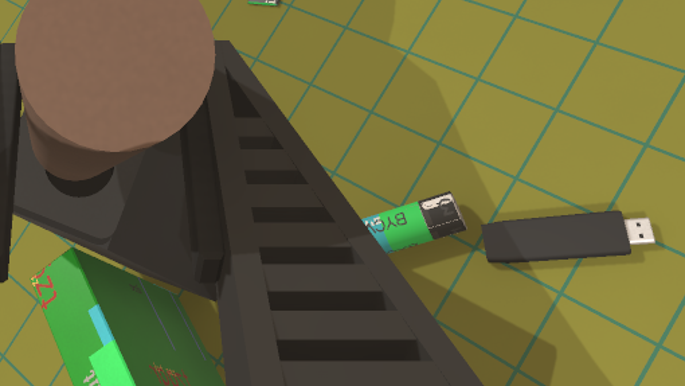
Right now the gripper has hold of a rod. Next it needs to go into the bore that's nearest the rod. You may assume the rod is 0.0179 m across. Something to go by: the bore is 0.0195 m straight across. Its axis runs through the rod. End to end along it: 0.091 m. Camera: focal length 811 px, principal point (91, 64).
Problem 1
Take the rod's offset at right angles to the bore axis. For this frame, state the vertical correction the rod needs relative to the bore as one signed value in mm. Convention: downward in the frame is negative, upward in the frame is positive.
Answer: +3.6 mm
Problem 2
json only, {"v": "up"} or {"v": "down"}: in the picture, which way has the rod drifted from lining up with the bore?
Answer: {"v": "down"}
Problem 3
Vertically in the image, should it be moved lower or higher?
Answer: Higher
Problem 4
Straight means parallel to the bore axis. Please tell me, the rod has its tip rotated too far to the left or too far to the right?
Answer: Too far to the left.
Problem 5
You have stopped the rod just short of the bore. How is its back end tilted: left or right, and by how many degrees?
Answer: Right, 3°
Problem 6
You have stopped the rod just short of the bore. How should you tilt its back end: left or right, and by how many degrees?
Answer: Left, 3°
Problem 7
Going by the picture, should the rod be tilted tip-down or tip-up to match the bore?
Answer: tip-down
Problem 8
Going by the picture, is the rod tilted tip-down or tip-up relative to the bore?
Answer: tip-up
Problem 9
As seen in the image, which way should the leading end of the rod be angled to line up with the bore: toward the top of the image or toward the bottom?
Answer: bottom
